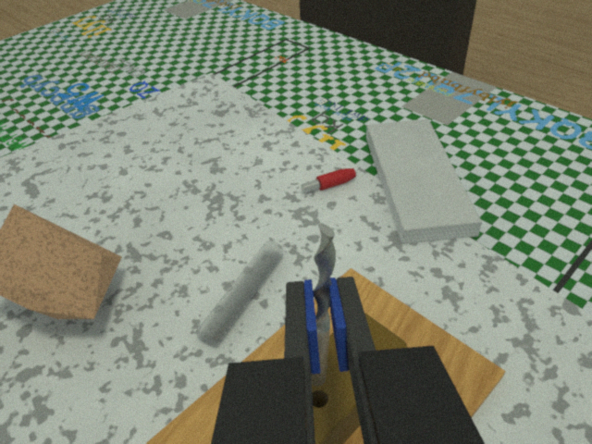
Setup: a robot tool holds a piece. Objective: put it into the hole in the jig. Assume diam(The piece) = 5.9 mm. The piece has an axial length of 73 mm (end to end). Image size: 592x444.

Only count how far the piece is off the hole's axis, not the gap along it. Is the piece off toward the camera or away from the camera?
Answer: away from the camera

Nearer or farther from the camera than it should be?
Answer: farther

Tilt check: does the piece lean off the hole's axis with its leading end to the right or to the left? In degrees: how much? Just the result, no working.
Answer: left, 3.5 deg
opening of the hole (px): (318, 398)
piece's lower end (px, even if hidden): (317, 379)
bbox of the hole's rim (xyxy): [309, 390, 328, 407]
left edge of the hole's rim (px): (309, 399)
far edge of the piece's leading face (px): (317, 373)
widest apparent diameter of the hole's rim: 19 px
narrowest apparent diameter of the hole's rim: 18 px
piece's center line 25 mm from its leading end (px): (319, 338)
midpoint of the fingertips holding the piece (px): (321, 297)
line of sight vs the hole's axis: 27.1 deg
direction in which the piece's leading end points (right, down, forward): [-0.01, 0.72, 0.69]
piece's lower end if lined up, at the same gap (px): (318, 387)
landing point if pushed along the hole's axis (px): (318, 390)
